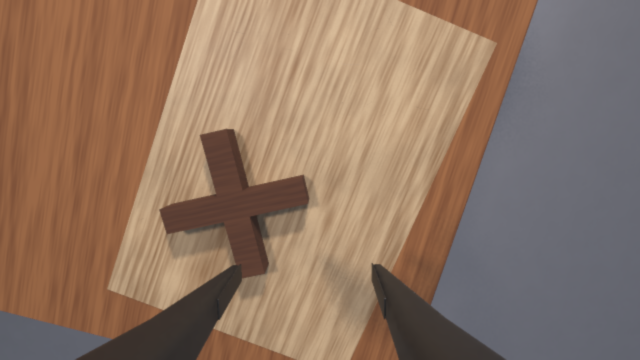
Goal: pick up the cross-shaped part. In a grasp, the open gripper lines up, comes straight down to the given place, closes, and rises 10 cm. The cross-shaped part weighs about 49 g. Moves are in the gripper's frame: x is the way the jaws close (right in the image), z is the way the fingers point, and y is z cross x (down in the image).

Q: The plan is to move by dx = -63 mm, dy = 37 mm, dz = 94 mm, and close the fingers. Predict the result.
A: It's held firmly, and lifts cleanly.

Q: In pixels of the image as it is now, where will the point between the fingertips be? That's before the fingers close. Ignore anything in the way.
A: (236, 264)
